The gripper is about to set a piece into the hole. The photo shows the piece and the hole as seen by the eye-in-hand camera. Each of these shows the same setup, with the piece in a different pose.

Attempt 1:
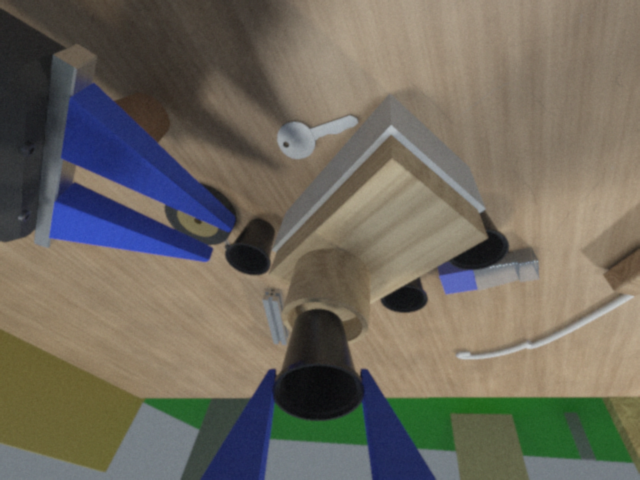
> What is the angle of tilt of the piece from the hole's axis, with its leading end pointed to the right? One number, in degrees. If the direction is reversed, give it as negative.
-7

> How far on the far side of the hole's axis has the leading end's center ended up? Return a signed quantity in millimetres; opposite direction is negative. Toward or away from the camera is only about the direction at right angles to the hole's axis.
-5.4

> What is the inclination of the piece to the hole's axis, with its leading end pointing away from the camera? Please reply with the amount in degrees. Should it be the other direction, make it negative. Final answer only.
16

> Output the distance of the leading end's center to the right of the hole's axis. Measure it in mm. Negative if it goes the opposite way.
-2.6

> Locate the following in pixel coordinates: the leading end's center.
[318, 327]

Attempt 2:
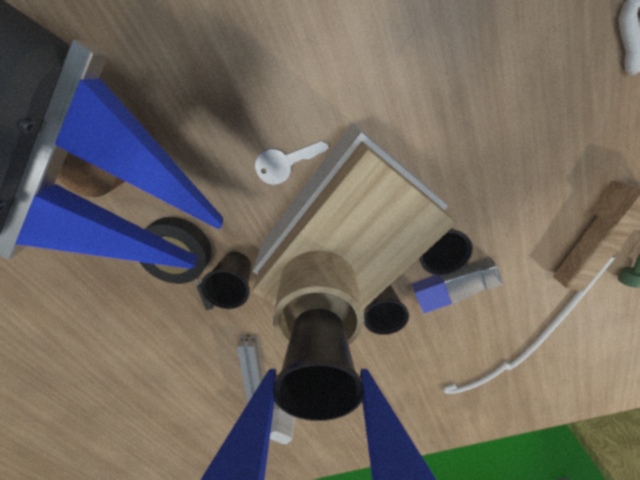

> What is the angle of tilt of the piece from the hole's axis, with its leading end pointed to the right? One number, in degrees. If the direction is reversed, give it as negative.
0

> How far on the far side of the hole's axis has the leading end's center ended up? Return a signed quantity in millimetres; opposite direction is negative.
0.0

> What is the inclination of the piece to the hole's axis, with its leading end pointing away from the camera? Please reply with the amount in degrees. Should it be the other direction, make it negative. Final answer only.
0

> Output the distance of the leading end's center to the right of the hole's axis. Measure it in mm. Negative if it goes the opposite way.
0.0

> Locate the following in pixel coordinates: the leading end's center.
[318, 327]

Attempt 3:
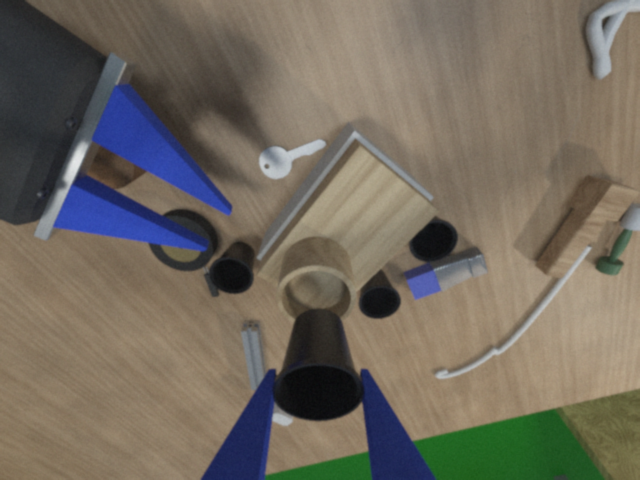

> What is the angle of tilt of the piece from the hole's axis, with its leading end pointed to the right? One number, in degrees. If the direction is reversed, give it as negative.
0

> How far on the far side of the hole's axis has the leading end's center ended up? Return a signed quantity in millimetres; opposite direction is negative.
-1.9

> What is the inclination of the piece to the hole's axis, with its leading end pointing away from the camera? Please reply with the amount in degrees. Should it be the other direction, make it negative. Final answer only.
0

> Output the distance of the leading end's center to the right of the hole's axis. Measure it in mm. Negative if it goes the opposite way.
1.0

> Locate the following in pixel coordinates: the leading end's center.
[318, 327]

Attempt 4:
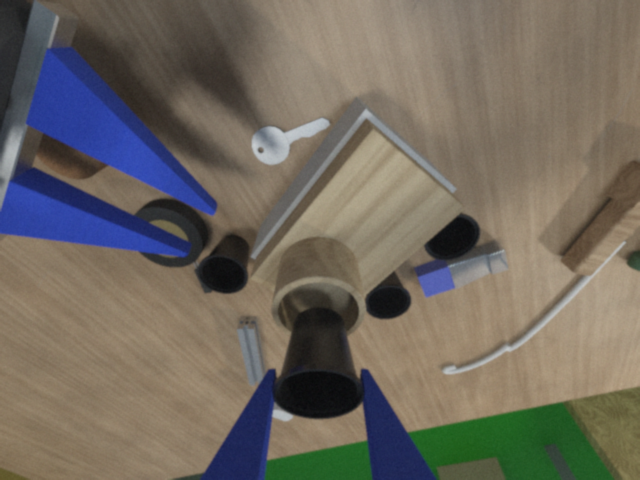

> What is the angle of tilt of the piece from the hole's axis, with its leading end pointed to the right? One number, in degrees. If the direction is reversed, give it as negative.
0

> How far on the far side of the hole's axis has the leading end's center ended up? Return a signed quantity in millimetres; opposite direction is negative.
5.7

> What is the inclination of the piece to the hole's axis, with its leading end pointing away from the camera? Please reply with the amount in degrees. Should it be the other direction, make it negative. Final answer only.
0

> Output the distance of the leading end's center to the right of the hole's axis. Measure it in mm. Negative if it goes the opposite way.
0.2

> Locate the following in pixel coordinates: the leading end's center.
[318, 325]
